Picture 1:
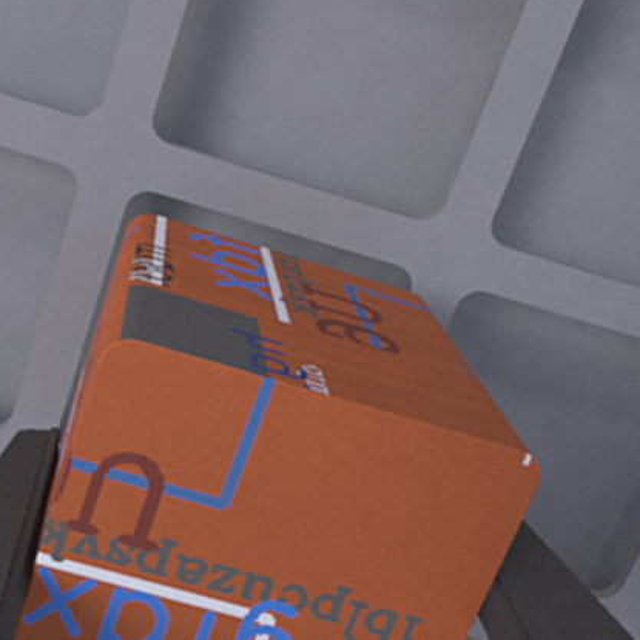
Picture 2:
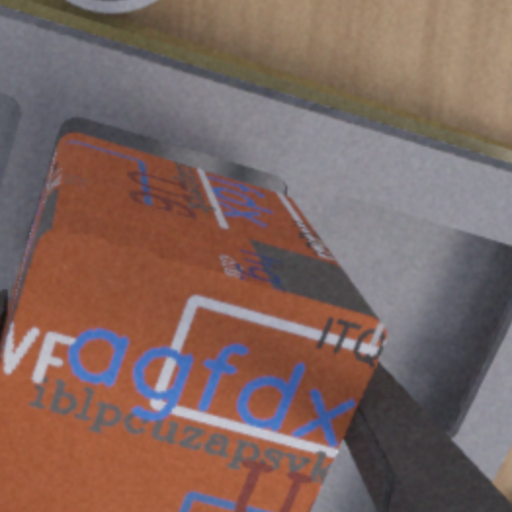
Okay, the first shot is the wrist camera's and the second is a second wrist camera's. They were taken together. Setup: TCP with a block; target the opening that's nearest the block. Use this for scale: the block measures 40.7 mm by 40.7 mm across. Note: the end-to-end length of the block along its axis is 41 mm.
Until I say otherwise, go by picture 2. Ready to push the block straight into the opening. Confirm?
Yes. It's lined up and straight, so slide it straight in.
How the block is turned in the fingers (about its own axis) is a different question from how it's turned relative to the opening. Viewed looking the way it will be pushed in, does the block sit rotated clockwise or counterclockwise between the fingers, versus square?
clockwise
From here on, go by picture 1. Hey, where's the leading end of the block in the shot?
(235, 391)
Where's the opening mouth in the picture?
(230, 362)
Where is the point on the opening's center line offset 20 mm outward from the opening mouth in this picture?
(238, 430)
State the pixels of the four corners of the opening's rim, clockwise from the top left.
(131, 185), (419, 271), (319, 521), (52, 448)
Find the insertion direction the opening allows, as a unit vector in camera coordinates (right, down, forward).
[0.00, -0.27, 0.96]
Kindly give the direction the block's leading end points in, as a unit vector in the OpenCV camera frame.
[0.00, -0.28, 0.96]
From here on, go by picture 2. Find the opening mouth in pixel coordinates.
(143, 253)
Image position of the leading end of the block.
(144, 274)
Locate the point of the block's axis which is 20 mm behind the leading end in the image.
(152, 336)
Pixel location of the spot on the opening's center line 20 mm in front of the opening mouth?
(150, 307)
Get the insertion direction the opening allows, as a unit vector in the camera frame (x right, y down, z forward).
[-0.01, -0.25, 0.97]
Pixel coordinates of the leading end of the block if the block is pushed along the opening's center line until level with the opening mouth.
(141, 252)
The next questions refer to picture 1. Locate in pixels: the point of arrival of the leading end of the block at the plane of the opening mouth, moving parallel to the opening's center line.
(232, 363)
